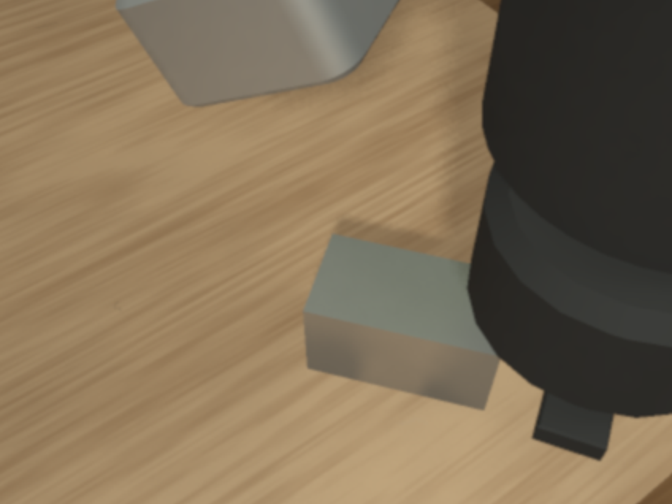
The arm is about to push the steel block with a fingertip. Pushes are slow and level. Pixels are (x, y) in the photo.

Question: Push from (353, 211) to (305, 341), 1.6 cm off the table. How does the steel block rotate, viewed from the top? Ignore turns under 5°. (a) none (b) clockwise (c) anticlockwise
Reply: c
